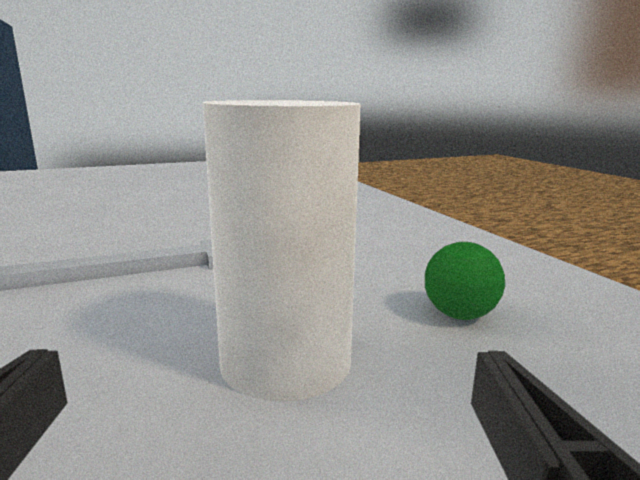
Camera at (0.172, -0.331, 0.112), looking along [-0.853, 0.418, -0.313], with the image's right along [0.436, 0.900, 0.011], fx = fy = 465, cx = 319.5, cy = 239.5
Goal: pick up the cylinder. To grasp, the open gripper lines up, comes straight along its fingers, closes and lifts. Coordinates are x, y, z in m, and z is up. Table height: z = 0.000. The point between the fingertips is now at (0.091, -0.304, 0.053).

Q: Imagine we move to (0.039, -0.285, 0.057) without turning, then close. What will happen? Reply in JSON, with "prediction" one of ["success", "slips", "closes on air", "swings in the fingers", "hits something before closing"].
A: {"prediction": "closes on air"}

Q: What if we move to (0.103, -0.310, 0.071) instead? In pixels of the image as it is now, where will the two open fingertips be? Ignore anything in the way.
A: (5, 336) and (508, 338)

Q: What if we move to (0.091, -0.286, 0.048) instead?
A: (155, 378) and (528, 379)

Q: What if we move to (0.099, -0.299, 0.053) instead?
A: (89, 391) and (518, 392)
